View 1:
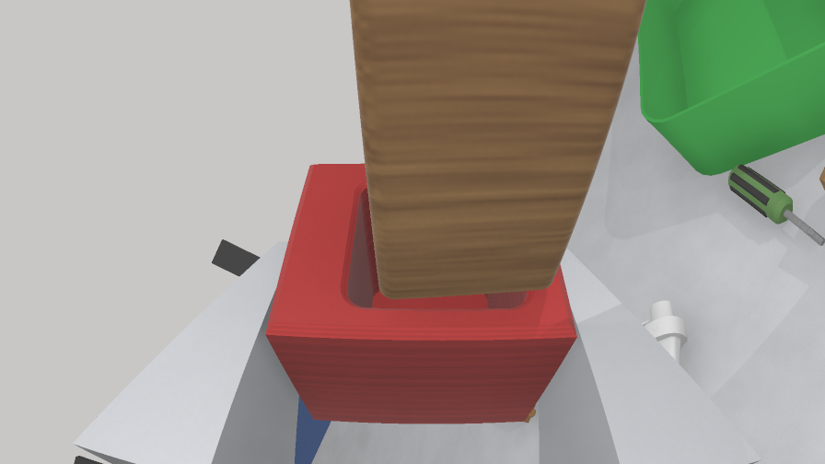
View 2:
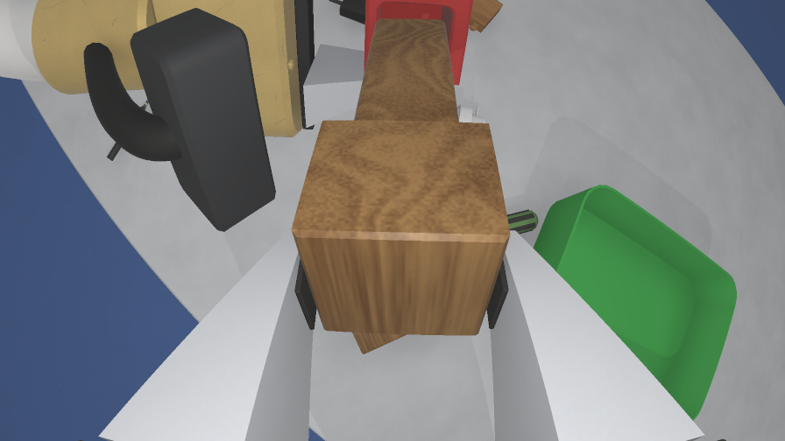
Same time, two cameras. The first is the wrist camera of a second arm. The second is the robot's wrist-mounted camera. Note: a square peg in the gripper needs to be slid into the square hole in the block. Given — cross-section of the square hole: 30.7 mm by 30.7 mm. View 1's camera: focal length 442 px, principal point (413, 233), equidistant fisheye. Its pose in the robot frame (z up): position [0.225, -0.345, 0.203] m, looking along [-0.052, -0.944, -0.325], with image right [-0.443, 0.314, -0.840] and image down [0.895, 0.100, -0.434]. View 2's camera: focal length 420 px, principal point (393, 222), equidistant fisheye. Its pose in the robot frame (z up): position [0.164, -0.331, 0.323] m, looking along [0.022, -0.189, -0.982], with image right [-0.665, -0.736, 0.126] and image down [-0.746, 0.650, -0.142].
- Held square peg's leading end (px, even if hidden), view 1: (458, 231)
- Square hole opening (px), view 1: (436, 235)
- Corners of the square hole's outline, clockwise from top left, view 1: (361, 180), (507, 182), (531, 304), (343, 303)
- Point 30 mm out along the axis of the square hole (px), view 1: (443, 88)
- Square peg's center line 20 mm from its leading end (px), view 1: (467, 140)
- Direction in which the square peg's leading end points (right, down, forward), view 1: [0.01, 0.65, 0.76]
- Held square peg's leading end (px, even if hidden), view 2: (410, 48)
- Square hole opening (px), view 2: (414, 38)
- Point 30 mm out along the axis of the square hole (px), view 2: (416, 70)
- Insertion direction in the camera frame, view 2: [0.01, -0.75, 0.66]
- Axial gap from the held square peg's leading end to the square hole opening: 3 mm
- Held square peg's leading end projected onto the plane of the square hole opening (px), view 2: (410, 45)
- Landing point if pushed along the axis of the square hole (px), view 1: (457, 241)
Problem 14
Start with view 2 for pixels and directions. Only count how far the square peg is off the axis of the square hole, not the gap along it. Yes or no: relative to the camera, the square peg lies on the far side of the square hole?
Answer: Yes
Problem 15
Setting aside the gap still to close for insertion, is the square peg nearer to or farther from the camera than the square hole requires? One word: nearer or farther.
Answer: farther
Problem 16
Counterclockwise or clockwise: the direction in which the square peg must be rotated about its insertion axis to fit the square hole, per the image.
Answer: clockwise
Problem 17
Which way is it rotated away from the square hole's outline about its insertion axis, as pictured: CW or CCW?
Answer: CCW
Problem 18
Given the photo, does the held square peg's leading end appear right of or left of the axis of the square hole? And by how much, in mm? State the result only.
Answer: 2 mm left
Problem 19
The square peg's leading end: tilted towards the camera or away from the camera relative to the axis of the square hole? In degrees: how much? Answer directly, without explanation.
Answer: 1° away
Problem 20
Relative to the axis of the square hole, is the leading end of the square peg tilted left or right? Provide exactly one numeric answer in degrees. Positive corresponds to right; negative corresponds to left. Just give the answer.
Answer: 2
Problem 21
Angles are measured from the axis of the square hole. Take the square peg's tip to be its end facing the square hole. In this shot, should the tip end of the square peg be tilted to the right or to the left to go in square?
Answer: It should be tilted to the left.
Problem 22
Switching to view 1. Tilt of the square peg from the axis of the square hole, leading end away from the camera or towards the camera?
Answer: Away
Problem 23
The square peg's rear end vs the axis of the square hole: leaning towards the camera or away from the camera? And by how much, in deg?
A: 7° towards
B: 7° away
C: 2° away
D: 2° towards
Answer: D
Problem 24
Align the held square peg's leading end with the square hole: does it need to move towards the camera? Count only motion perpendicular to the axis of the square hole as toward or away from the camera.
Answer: No
